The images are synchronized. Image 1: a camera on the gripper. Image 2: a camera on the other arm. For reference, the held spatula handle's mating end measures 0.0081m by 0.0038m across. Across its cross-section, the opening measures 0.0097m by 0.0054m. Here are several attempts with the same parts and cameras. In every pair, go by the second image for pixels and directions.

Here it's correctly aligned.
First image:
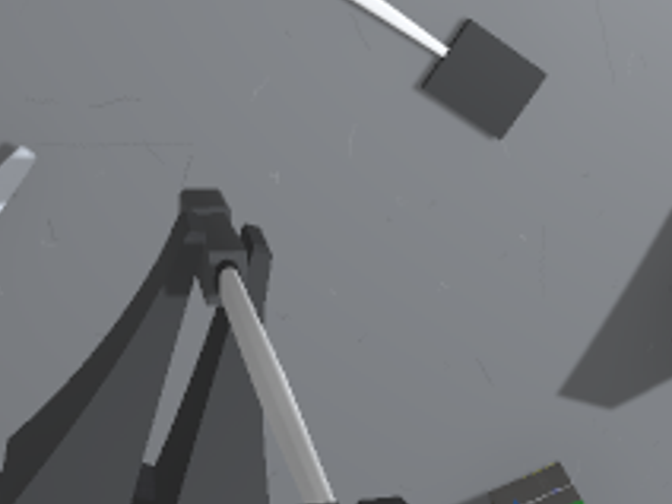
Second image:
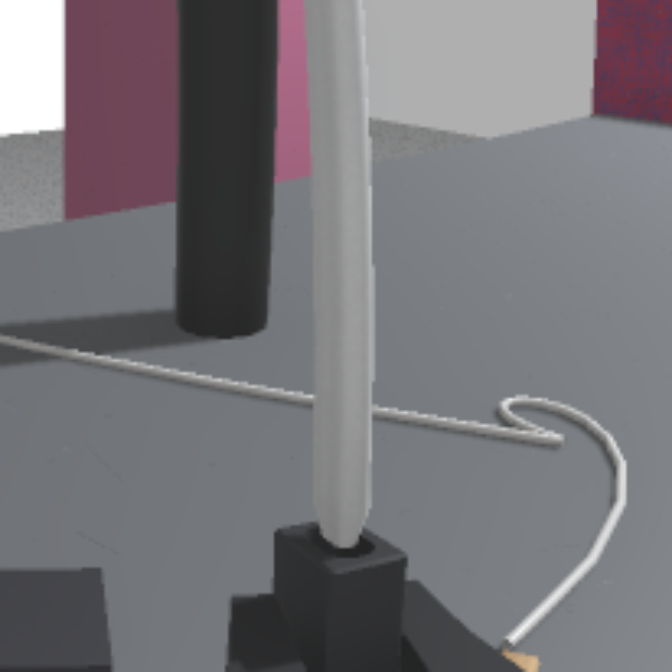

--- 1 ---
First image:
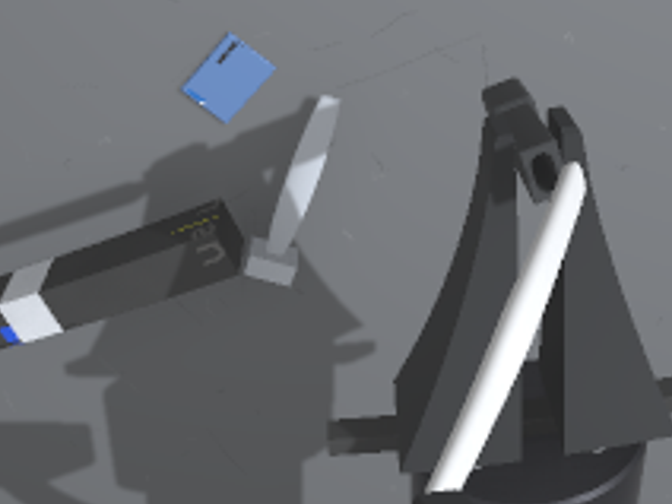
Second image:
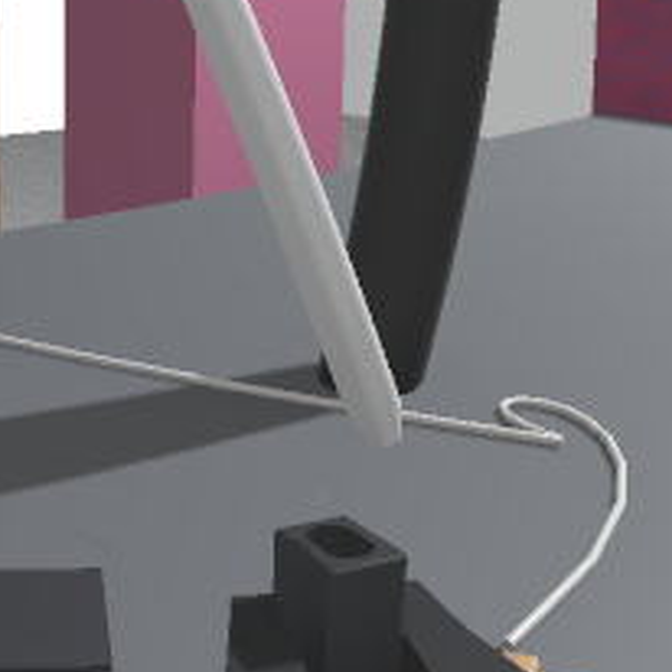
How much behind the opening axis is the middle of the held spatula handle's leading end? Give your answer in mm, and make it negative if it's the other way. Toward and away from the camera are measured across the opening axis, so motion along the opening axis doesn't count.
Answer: +4.1
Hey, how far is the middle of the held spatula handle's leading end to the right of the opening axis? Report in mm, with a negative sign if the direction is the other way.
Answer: +4.3
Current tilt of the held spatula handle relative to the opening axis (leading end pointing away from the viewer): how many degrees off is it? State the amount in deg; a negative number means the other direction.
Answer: +12
